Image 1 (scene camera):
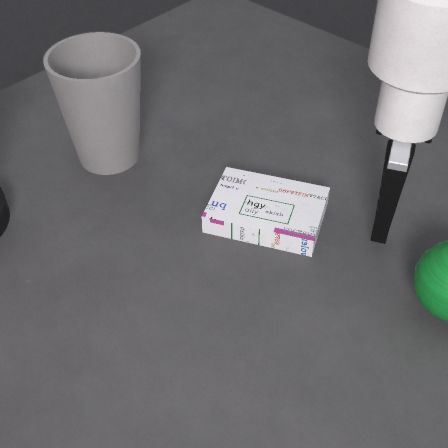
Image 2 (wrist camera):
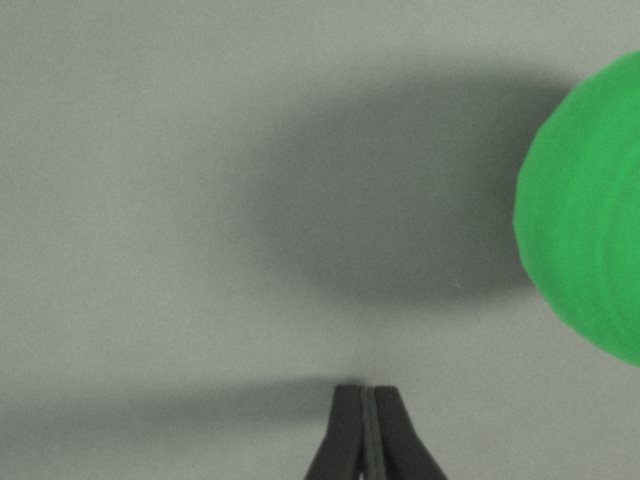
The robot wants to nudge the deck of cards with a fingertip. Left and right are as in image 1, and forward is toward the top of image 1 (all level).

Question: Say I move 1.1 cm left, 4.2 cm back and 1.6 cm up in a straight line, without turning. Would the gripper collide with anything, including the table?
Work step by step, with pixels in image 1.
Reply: Path of the gripper's tip: [379, 235] to [377, 261]
Height above the table: 0.5 cm to 2.1 cm
Nothing is in the way.
Answer: No.
